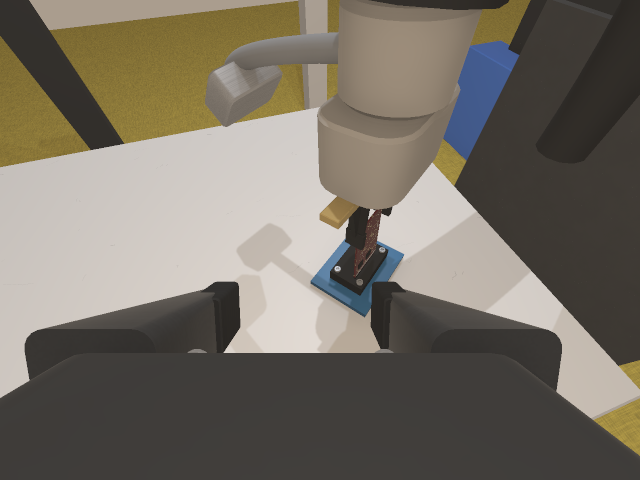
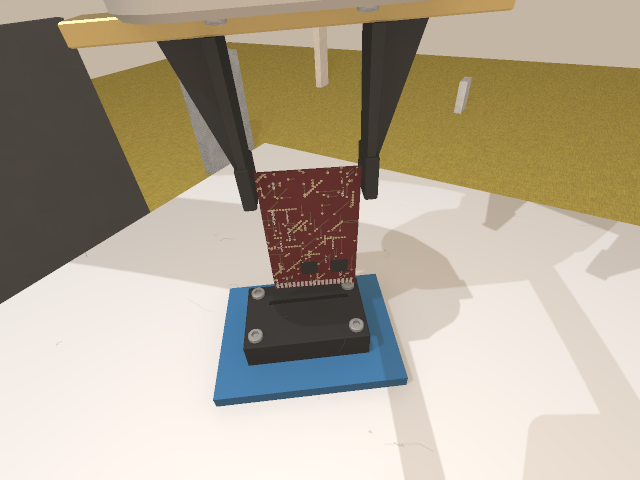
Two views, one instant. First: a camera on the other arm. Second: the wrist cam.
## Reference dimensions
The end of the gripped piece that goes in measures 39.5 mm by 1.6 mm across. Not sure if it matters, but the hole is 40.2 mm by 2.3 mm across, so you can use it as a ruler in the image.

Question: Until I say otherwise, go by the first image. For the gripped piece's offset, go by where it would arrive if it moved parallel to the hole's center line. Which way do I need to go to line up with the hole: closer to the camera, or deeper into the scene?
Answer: Deeper into the scene.

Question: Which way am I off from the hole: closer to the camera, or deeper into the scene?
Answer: Closer to the camera.

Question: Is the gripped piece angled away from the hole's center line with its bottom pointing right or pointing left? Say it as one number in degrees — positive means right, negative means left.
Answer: 3

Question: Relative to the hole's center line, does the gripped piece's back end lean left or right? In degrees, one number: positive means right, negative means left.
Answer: -3
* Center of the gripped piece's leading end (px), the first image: (364, 263)
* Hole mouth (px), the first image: (364, 264)
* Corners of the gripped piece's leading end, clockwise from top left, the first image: (374, 249), (375, 250), (355, 277), (353, 277)
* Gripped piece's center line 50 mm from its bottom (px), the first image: (368, 230)
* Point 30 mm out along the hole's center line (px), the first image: (368, 247)
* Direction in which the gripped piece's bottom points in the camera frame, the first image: [0.07, 0.59, 0.80]
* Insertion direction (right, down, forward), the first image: [0.02, 0.58, 0.82]
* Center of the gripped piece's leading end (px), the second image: (315, 284)
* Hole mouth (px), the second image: (308, 299)
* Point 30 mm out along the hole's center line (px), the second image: (304, 255)
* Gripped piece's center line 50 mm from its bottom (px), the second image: (310, 202)
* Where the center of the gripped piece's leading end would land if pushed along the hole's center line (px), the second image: (316, 295)
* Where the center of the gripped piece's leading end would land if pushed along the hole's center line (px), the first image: (363, 267)

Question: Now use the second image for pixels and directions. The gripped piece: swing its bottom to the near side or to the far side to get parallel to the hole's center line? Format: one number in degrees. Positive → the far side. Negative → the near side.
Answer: -3

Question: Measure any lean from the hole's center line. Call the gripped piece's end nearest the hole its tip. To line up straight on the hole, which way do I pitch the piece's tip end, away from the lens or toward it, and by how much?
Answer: Toward the lens, 3°
